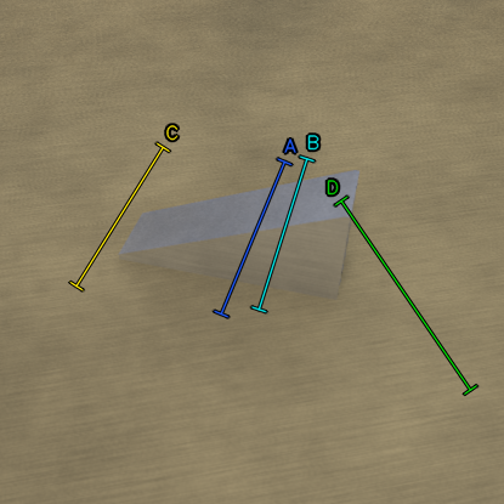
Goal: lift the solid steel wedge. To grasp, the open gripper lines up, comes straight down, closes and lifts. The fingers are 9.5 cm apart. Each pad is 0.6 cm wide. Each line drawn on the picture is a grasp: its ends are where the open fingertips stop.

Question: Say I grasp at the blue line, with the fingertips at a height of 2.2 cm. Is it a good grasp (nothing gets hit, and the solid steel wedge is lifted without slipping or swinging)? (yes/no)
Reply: yes
